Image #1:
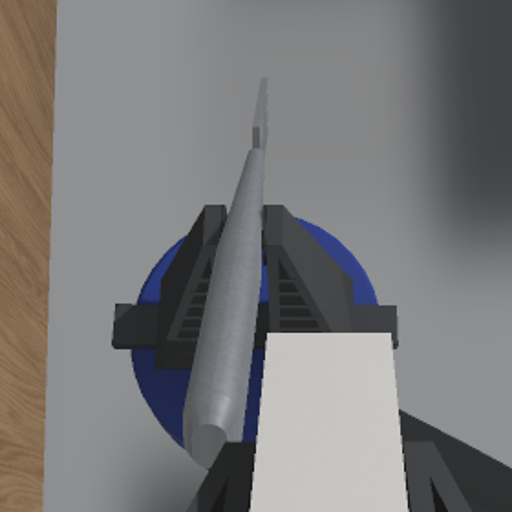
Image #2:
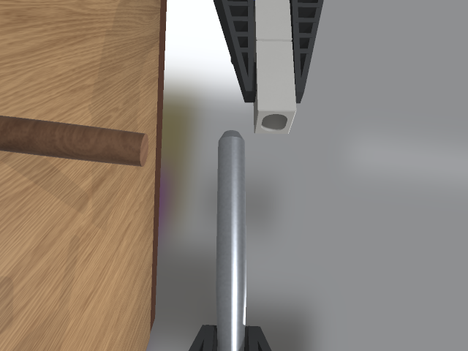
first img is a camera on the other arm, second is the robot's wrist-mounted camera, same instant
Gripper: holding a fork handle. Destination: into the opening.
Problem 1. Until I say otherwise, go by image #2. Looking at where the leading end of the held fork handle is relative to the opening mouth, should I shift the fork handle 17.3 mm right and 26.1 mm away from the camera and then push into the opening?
Yes. It's already straight, so go ahead.
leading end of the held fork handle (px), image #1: (209, 446)
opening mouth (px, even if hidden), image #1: (329, 397)
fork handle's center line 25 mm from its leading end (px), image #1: (224, 353)
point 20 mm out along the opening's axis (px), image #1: (329, 313)
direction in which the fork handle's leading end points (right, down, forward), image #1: [0.00, 0.34, -0.94]
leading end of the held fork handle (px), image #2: (231, 135)
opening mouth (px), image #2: (274, 123)
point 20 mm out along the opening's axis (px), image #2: (275, 164)
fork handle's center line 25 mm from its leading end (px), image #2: (231, 200)
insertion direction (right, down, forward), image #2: [0.00, -0.93, 0.36]
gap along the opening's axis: 18.9 mm
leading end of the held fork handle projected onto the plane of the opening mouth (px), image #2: (231, 91)
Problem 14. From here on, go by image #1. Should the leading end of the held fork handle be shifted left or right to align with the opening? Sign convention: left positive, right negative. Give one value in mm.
-17.0
